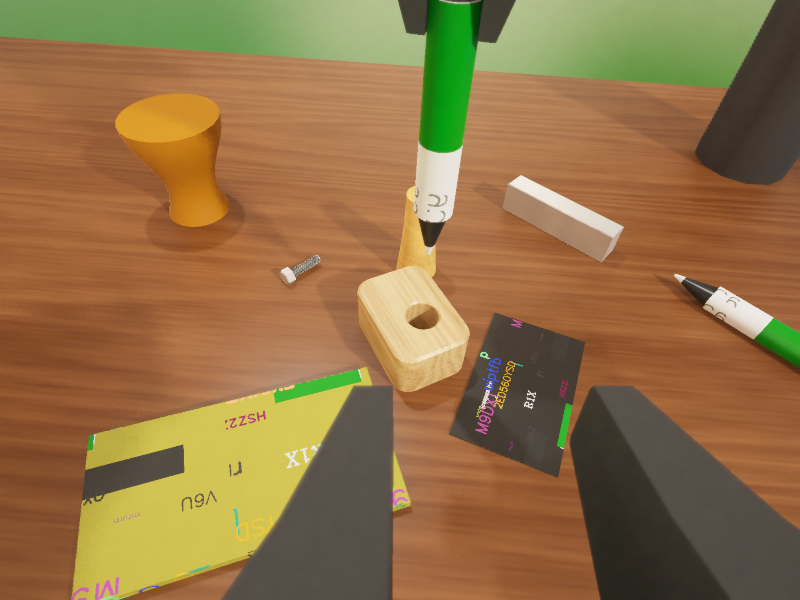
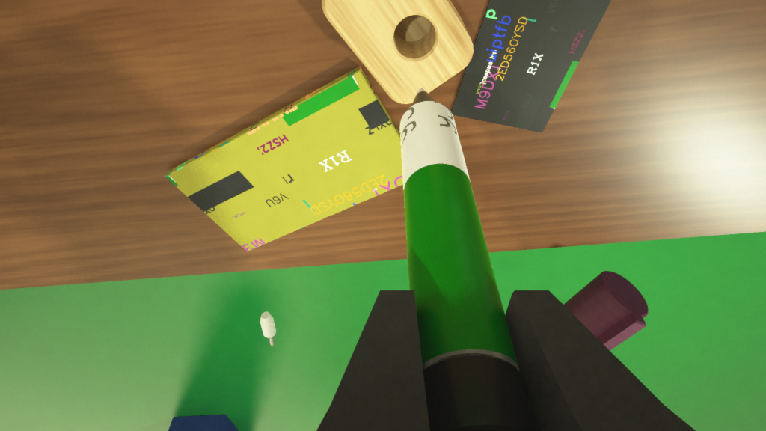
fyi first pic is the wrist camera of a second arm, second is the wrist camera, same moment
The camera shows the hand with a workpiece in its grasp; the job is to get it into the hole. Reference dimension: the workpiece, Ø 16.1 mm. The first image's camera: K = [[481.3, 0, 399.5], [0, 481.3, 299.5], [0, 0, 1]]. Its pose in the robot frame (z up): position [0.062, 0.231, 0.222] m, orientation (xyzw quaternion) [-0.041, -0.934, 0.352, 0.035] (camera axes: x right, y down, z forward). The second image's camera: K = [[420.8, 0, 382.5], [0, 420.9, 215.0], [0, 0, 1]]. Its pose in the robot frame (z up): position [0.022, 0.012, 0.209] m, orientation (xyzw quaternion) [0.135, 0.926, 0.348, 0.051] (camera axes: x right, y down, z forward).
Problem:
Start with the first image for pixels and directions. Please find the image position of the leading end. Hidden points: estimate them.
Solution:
(428, 253)
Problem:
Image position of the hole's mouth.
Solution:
(422, 314)
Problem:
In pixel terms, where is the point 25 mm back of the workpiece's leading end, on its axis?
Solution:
(433, 209)
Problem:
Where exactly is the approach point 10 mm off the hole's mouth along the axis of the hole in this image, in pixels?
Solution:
(423, 302)
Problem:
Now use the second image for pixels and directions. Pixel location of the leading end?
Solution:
(421, 90)
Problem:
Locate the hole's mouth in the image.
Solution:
(414, 38)
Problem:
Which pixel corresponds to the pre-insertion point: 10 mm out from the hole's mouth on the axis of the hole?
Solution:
(416, 46)
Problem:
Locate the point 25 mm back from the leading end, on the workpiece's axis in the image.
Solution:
(427, 127)
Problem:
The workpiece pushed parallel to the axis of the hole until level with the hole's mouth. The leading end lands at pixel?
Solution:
(413, 43)
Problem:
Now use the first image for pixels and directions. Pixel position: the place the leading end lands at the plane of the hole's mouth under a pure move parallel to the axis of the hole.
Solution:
(421, 317)
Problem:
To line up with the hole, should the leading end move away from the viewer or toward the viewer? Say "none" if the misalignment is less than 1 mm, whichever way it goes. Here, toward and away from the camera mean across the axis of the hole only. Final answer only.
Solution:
away
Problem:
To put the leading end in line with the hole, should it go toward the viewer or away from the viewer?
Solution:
away
